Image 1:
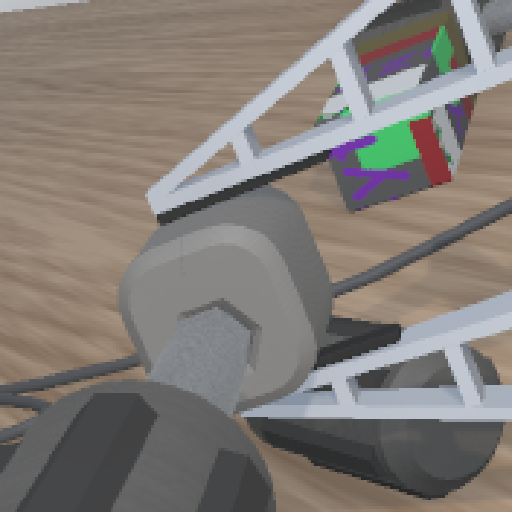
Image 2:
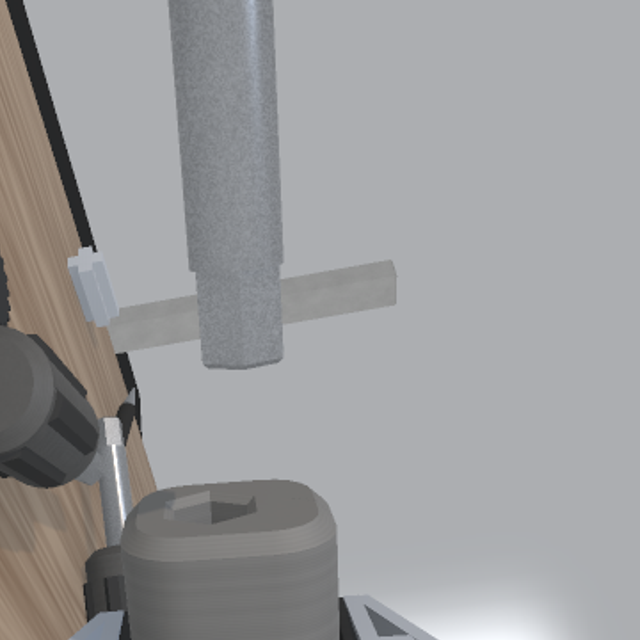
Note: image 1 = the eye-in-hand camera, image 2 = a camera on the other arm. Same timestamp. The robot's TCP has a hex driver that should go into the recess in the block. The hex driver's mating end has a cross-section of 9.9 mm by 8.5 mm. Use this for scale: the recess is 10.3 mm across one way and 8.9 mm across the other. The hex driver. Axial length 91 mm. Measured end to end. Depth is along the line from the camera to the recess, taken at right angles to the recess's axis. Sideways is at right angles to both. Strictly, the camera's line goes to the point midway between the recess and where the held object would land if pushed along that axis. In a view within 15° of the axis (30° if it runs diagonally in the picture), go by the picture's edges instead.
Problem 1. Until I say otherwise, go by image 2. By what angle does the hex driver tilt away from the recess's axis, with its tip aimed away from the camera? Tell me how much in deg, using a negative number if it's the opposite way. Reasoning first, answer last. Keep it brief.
If it were straight, the hex driver would be seen about 80° from end-on
It's seen about 78° from end-on
Its back end leans 80 - 78 = 2° toward the camera, so its tip points away from the camera
So: 2
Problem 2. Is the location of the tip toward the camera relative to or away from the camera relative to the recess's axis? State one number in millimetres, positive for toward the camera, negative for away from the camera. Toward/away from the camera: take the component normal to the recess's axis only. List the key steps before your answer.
Image 2: tip at (241, 361), recess at (209, 506)
Image 1: tip at (213, 344), recess at (216, 343)
Let g be the gap along the axis, d the offset away from image 2's camera, and s the offset to the right in image 2
s ≈ 4.8 mm
In image 2 it looks 15.3 mm out along the axis: 0.95 g + 0.32 d - 0.01 s = 15.3
In image 1 it looks -0.3 mm across the axis (right is positive): -0.68 d - 0.74 s = -0.3
Solving: g = 17.8 mm, d = -4.8 mm
So: 4.8
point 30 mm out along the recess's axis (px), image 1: (172, 430)
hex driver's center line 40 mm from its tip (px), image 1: (151, 479)
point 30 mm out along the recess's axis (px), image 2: (189, 245)
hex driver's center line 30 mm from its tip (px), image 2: (223, 50)
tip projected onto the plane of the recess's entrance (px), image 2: (251, 517)
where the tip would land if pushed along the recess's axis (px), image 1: (236, 298)
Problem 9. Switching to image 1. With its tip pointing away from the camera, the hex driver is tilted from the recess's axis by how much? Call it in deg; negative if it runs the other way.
1
